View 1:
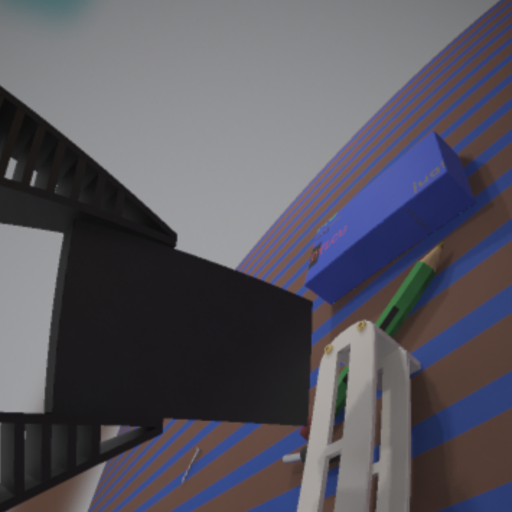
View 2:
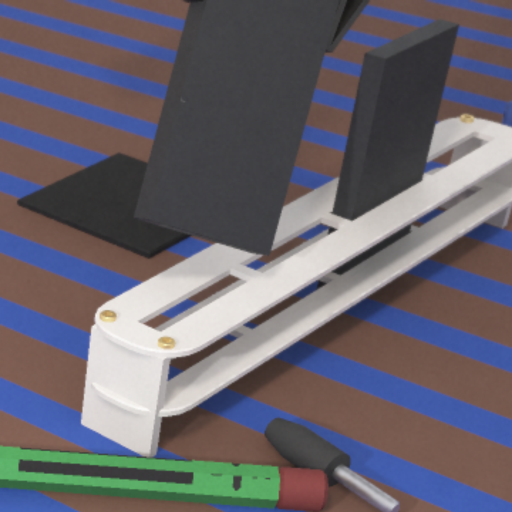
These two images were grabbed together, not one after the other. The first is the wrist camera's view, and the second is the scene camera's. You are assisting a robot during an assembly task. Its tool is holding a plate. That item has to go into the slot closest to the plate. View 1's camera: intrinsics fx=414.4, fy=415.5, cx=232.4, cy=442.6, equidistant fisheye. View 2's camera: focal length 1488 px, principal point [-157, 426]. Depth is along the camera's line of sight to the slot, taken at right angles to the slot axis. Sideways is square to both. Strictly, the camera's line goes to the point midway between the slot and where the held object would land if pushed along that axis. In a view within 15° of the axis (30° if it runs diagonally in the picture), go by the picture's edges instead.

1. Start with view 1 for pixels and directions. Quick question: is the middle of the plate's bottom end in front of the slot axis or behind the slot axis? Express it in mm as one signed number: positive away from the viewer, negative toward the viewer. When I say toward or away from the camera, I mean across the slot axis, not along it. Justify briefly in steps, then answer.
View 1: tip at [303, 363], slot at [340, 390]
View 2: tip at [202, 237], slot at [197, 299]
Let g be the gap along the axis, d the offset away from view 1's camera, and s the offset downward in view 1
s ≈ -0.8 mm
In view 1 it looks 13.9 mm out along the axis: 0.86 g + 0.5 d = 13.9
In view 2 it looks 14.9 mm out along the axis: 0.88 g - 0.46 d + 0.1 s = 14.9
Solving: g = 16.6 mm, d = -0.8 mm
Answer: -0.8
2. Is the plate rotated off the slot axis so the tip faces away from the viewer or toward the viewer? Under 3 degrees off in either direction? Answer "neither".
Away
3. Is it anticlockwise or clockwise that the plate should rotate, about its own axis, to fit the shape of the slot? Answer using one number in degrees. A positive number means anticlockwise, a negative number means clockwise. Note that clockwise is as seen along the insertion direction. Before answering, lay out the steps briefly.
Across its tip, its midline runs from [300, 426] to [305, 302]
Matched to the slot, that would run from [318, 422] to [288, 309]
So it's rolled about 21° clockwise
Answer: +21
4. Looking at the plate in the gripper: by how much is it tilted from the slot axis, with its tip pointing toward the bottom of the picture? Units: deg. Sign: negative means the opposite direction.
-12
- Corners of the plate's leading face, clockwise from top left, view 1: [297, 304], [313, 301], [308, 426], [292, 425]
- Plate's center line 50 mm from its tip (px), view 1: [165, 332]
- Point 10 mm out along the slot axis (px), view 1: [317, 375]
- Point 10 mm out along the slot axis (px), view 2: [202, 263]
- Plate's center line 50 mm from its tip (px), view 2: [257, 32]
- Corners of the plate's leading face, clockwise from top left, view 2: [133, 218], [148, 219], [269, 256], [253, 253]
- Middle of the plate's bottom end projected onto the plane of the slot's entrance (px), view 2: [193, 297]
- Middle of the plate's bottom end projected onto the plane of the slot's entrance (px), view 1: [342, 389]
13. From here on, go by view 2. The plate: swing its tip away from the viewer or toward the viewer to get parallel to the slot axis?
Away
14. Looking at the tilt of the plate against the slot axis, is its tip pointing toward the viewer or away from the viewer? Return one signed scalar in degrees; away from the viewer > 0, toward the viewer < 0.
-31
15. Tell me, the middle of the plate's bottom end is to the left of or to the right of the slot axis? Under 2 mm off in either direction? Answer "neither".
neither
